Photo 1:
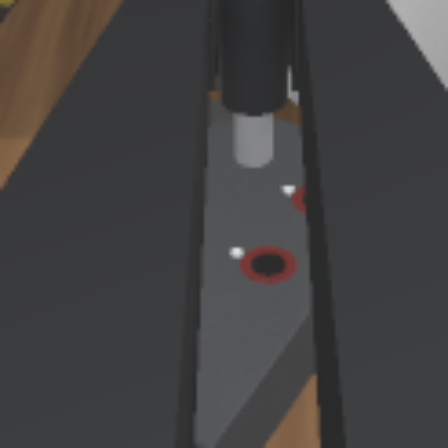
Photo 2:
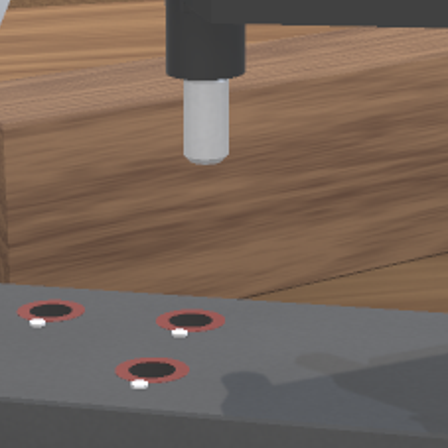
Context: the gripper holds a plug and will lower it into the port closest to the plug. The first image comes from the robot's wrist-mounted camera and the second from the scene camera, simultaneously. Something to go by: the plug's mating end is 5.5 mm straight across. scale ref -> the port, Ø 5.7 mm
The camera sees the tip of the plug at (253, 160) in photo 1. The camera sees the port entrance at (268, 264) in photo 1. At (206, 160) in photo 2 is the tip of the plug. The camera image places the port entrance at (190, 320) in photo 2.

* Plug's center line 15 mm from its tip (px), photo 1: (253, 73)
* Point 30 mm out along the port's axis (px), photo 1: (270, 106)
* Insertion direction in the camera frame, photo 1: [0.00, 0.90, 0.44]
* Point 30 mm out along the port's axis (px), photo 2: (188, 90)
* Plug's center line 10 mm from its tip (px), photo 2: (205, 80)
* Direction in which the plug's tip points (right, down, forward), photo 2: [0.03, 0.92, 0.40]
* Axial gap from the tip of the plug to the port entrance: 22 mm
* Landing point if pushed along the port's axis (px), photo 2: (206, 325)
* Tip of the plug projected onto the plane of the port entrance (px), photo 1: (253, 270)
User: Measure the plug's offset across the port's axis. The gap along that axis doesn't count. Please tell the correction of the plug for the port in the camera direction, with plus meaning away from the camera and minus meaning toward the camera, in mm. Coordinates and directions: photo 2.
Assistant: +2 mm
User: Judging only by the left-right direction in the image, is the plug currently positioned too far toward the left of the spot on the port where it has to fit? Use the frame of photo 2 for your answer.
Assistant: No
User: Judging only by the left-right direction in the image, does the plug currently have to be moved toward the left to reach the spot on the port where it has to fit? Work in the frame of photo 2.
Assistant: Yes
